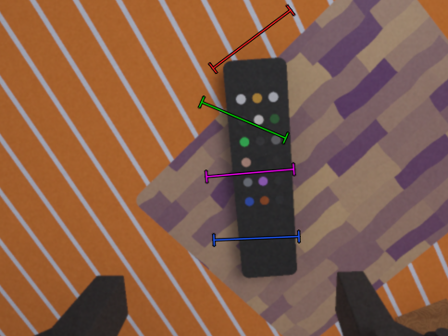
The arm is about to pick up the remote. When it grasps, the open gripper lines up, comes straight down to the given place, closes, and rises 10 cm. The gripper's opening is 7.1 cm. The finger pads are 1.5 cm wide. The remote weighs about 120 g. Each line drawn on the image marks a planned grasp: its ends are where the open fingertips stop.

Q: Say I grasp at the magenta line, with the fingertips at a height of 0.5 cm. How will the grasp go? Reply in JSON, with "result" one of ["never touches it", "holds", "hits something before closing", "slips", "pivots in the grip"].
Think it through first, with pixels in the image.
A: Open fingertips: (206, 176) and (293, 169)
Way in: clear.
The fingers overlap it by 1.4 cm from their tips.
Width at the pads: 4.5 cm
Once gripped, the pads press on it head-on.
Weight: about 120 g
Center of mass: (262, 173), 0.1 cm horizontally from the middle of where it's gripped
The pads can hold that.
Answer: {"result": "holds"}
